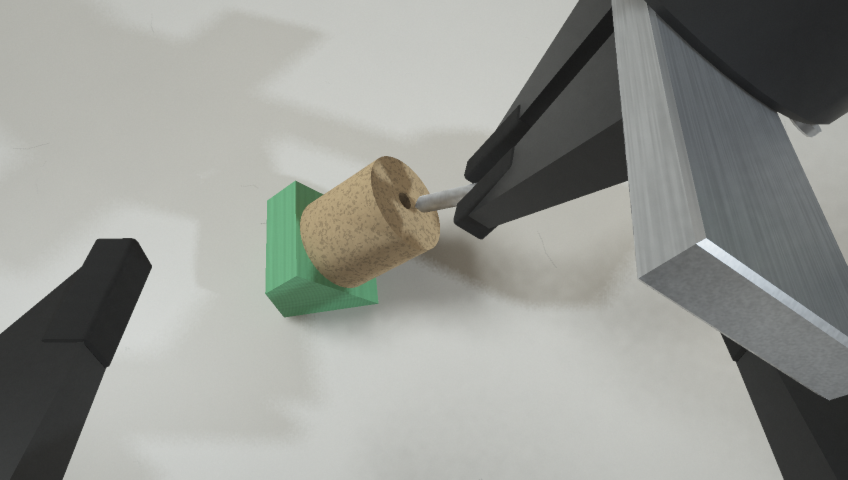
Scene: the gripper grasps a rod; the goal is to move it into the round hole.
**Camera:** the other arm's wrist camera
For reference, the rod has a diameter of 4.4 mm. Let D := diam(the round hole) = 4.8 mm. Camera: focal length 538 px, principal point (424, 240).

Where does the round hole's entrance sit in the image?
(405, 199)
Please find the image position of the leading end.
(417, 205)
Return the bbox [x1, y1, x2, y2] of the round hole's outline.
[399, 191, 411, 208]
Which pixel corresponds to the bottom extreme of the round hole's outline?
(410, 208)
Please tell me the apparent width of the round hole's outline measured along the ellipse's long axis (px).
19 px
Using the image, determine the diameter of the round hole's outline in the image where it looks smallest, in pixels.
9 px
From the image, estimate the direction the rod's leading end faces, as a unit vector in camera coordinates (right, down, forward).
[-0.61, 0.08, 0.79]
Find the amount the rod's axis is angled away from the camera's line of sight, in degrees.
38 degrees
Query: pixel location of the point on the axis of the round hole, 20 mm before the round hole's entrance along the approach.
(468, 163)
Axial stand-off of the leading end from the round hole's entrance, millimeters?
1.2 mm
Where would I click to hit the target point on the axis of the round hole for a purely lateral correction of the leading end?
(409, 197)
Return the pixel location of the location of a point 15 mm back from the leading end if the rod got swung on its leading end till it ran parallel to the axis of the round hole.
(463, 179)
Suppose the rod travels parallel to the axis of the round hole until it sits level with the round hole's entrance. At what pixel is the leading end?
(413, 207)
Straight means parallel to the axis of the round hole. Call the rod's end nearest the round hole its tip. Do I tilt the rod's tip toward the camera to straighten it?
Yes.
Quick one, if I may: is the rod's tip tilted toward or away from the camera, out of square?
Away
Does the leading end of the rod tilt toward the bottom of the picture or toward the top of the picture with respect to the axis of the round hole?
Up
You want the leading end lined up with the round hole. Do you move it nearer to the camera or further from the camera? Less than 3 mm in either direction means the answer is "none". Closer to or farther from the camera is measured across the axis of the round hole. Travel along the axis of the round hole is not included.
none
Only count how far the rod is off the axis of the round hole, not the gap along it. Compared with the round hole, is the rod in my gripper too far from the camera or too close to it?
It's too far from the camera.
